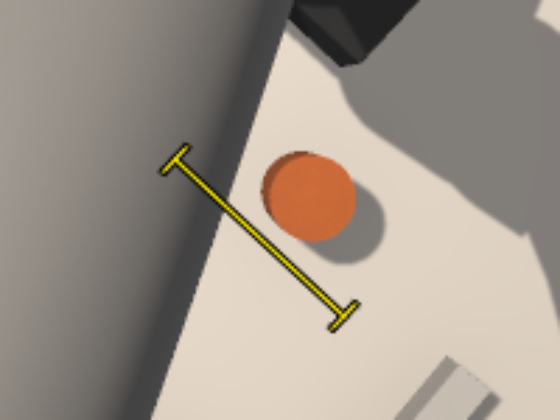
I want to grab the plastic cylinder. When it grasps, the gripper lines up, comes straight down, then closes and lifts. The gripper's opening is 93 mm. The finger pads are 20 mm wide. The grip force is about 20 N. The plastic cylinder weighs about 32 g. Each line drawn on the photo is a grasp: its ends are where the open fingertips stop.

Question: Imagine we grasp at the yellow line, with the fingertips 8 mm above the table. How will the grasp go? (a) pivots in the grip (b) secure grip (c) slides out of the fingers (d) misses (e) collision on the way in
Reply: c
